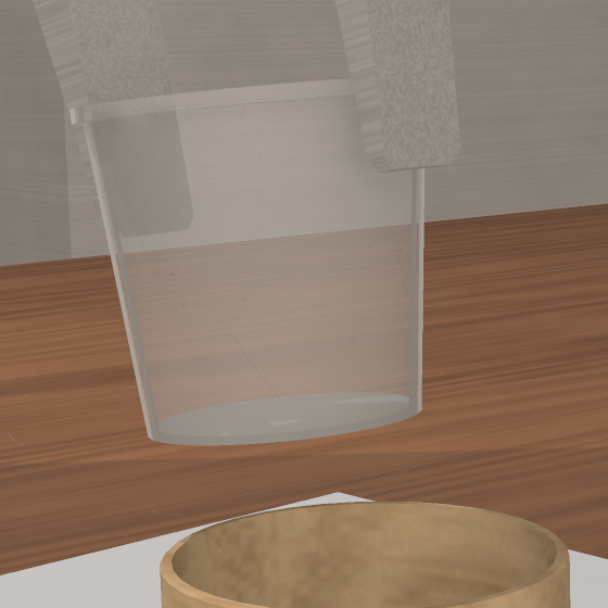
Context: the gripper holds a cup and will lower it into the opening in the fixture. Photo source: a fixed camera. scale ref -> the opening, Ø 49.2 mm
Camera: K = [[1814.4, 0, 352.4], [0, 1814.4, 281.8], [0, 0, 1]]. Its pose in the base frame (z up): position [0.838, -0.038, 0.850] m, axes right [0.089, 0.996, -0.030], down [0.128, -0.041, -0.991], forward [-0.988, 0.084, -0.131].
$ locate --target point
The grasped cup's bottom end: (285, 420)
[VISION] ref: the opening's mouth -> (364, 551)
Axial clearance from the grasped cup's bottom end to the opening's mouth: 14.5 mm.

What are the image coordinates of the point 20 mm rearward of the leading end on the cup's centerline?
(270, 272)

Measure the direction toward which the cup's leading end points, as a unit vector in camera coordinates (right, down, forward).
[0.09, 0.99, 0.07]

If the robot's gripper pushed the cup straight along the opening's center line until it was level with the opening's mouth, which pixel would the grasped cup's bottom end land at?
(288, 524)

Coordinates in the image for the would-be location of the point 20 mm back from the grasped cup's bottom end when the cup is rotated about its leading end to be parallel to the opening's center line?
(279, 273)

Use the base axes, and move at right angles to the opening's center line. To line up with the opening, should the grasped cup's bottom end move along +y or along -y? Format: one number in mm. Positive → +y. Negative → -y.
8.9

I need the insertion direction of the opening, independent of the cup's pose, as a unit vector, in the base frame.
[0.00, 0.00, -1.00]

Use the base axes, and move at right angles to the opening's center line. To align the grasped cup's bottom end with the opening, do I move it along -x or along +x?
+x

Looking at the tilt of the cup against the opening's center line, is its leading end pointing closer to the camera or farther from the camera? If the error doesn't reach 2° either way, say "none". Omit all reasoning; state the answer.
closer

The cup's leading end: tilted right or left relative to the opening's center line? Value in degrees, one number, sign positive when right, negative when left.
3.5

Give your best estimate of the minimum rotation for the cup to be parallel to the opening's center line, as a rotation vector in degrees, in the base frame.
[-3, 4, 0]

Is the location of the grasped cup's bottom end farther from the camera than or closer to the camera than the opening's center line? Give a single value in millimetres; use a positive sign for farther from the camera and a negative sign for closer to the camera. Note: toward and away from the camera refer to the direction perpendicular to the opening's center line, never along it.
14.6

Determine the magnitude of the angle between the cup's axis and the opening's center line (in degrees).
5.0
